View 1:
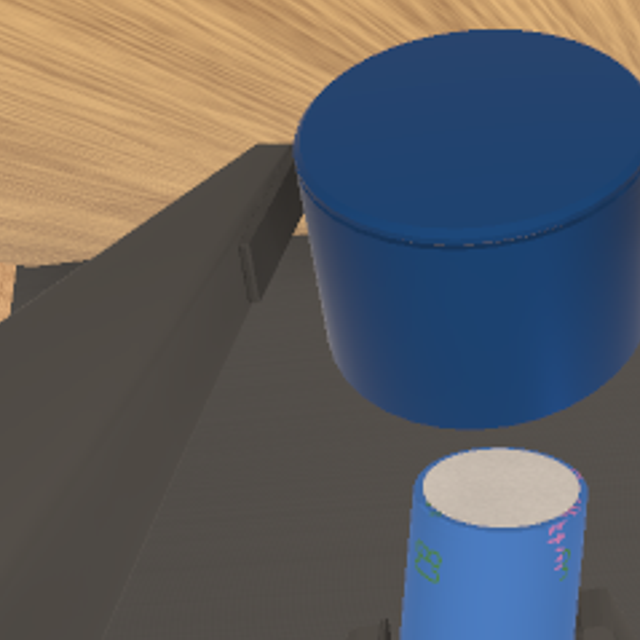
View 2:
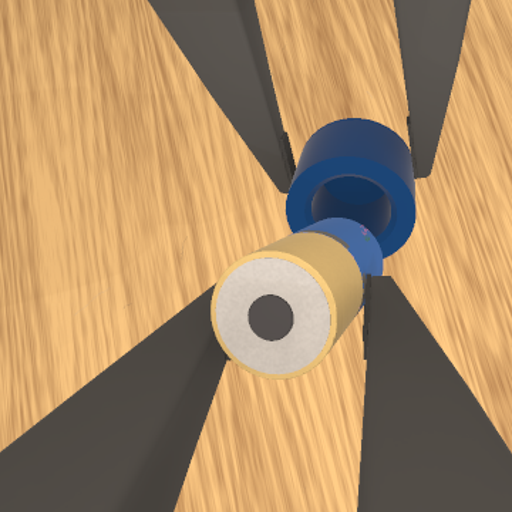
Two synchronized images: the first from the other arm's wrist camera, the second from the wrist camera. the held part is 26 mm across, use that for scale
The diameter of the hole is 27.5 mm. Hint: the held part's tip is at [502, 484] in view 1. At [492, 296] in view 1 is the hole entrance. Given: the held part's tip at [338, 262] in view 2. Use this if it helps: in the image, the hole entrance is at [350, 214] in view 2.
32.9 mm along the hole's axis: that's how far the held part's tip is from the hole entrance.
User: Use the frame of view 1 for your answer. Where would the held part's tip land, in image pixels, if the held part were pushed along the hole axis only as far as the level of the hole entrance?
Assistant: [489, 326]
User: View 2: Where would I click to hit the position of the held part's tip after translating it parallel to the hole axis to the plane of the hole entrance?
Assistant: [348, 200]
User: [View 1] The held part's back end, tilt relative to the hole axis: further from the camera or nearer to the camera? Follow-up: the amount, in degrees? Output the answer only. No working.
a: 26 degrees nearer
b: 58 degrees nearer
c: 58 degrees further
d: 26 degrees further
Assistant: a
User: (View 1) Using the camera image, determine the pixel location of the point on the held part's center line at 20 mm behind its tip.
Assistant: [490, 614]
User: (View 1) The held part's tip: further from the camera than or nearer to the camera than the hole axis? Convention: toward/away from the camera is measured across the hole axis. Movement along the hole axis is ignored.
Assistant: Nearer
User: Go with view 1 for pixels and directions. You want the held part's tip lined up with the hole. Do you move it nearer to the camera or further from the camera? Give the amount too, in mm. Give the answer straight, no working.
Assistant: Further, 5.4 mm
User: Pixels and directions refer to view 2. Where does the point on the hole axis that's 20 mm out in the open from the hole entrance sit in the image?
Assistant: [345, 250]
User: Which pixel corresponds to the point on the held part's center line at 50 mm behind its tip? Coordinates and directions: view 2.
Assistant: [272, 316]
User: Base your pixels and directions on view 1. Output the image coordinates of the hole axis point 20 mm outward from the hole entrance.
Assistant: [500, 395]
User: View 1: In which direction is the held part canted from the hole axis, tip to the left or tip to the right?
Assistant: Right
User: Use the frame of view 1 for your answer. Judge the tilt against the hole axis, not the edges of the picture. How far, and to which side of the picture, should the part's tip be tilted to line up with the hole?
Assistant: 10° to the left
